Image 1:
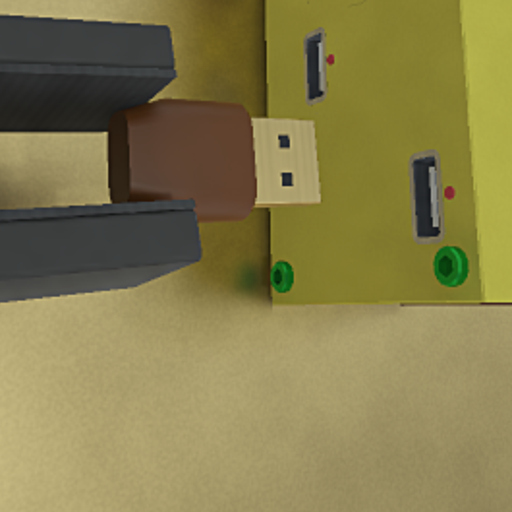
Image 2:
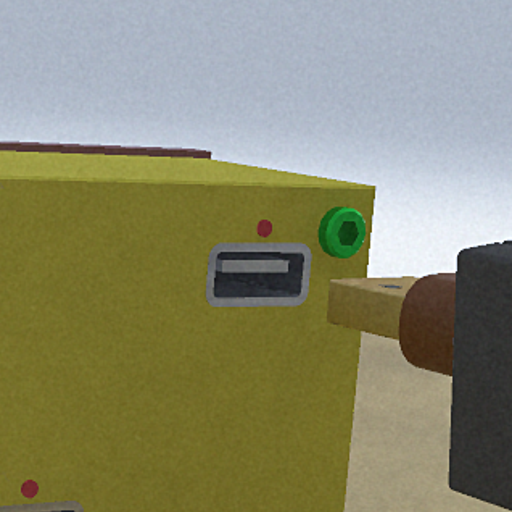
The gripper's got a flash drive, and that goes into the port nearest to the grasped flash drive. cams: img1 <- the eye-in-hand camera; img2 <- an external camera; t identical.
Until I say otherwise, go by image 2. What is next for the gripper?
Swing the flash drive's back end 3 deg toward the viewer, pivoting on its tip. Shift the flash drive 4 mm away from the viewer. Then guide it straight in.
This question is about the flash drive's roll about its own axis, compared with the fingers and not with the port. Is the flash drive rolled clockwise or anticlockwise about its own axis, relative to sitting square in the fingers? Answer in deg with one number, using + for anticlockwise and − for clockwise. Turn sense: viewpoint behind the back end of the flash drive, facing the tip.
-6
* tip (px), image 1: (309, 163)
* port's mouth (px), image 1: (426, 196)
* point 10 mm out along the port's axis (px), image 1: (378, 193)
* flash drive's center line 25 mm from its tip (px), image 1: (151, 160)
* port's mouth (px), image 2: (259, 274)
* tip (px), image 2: (369, 298)
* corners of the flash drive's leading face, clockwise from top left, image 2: (328, 279), (412, 275), (409, 317), (324, 322)
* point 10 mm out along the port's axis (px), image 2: (313, 288)
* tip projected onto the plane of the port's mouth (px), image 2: (234, 266)
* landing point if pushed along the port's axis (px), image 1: (429, 173)
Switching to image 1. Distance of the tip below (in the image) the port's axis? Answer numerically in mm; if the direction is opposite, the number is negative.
-4
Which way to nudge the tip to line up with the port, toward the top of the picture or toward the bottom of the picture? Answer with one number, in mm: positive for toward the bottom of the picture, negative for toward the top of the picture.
4
